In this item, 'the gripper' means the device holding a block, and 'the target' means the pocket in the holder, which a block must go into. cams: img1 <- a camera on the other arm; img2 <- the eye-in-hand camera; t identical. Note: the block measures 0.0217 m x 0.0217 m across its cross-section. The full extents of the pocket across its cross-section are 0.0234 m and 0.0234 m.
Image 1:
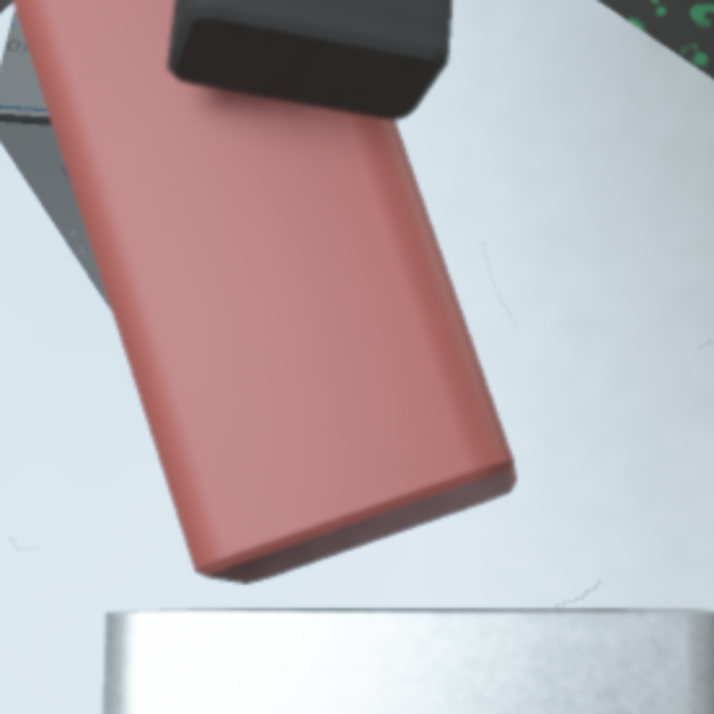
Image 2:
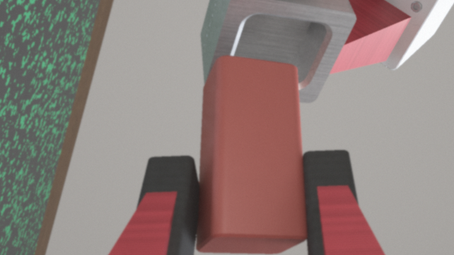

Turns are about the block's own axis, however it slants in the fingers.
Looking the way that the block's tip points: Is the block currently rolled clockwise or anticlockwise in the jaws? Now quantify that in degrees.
clockwise, 20°
